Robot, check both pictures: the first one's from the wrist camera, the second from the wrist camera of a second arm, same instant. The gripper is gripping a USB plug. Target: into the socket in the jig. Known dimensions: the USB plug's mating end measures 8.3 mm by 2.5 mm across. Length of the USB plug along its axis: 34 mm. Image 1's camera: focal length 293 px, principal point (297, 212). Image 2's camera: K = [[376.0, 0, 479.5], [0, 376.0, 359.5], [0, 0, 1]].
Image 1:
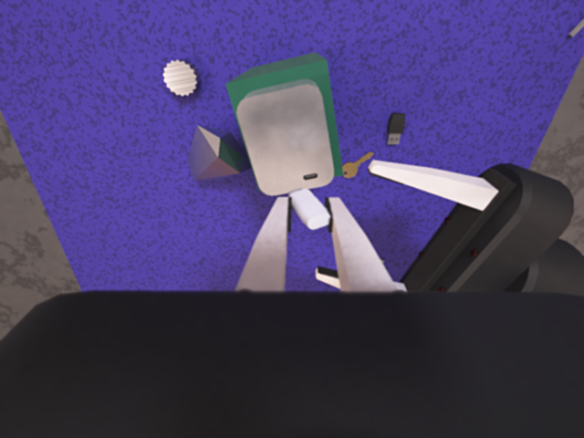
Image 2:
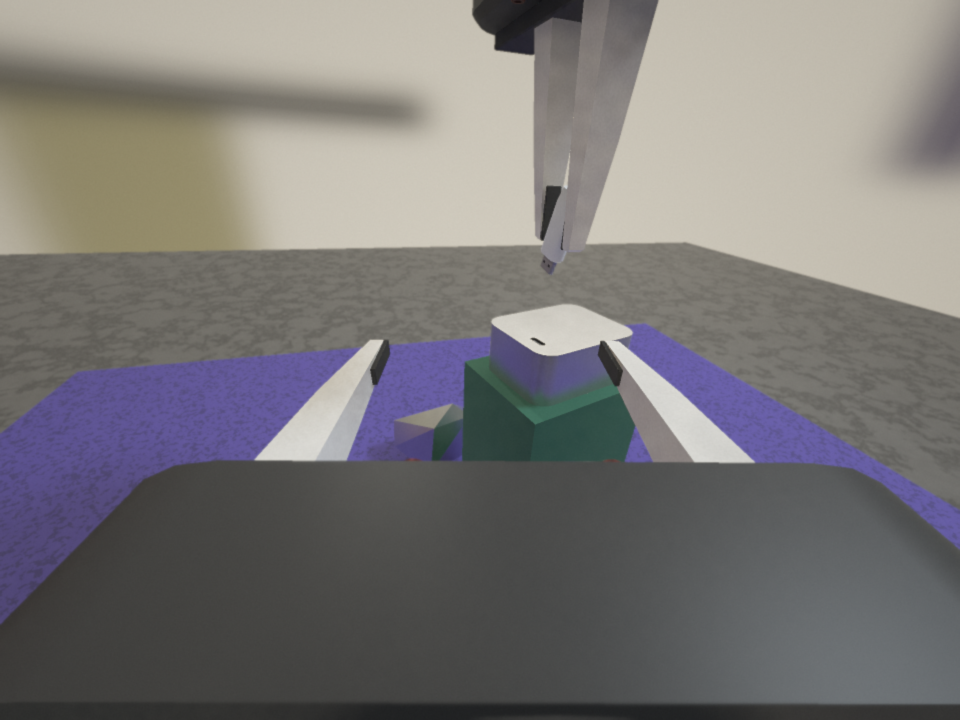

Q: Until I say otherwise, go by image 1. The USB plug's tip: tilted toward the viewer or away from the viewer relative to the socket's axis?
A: Away
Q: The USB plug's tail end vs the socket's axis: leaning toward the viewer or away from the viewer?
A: Toward
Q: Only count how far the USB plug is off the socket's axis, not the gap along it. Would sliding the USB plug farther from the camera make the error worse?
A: No
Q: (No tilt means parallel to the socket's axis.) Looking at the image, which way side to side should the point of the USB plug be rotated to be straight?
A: Right
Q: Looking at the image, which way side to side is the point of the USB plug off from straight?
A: Left
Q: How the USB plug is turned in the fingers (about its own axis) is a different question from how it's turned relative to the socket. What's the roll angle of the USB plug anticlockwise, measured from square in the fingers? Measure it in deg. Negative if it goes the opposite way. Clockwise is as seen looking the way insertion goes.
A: 12
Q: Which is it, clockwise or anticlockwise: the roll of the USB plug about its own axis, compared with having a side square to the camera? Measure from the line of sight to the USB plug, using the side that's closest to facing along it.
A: Clockwise
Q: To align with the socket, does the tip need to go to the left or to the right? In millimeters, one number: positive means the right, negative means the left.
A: 8.9
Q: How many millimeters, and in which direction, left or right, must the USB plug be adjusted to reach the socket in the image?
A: 8.9 mm, right
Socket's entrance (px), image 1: (310, 176)
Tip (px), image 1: (295, 191)
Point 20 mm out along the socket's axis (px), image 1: (311, 191)
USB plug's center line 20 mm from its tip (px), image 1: (308, 207)
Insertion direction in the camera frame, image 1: [0.00, -0.51, 0.86]
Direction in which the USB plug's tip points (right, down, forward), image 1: [-0.30, -0.43, 0.85]
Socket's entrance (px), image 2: (537, 341)
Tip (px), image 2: (546, 270)
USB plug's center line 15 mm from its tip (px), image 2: (557, 238)
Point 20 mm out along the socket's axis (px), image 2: (543, 299)
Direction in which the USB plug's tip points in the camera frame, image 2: [-0.20, 0.71, 0.68]
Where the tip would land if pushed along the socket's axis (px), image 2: (538, 332)
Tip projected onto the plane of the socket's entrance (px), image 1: (295, 169)
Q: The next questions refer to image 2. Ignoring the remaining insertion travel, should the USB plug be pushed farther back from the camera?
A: No.
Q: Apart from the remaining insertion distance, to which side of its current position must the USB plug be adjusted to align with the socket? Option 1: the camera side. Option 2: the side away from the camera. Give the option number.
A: 1
